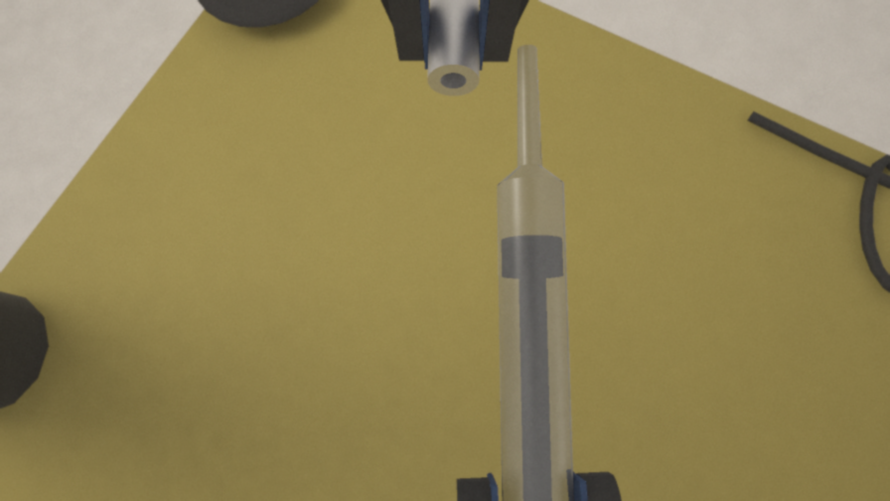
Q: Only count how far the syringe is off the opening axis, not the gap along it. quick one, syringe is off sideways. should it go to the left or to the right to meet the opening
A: to the left

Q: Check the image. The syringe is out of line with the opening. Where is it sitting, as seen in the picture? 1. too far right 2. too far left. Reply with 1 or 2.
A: 1

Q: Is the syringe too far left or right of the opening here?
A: right

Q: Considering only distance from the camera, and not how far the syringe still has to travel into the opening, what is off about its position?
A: It is too close to the camera

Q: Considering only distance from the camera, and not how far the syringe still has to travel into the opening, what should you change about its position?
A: Move it farther from the camera

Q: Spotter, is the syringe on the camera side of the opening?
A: Yes

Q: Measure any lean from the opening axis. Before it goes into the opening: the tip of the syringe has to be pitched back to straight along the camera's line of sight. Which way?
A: Away from the lens

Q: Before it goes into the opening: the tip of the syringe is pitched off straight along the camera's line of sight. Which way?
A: Toward the lens

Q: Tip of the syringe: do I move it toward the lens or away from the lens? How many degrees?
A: Away from the lens, 12.0°
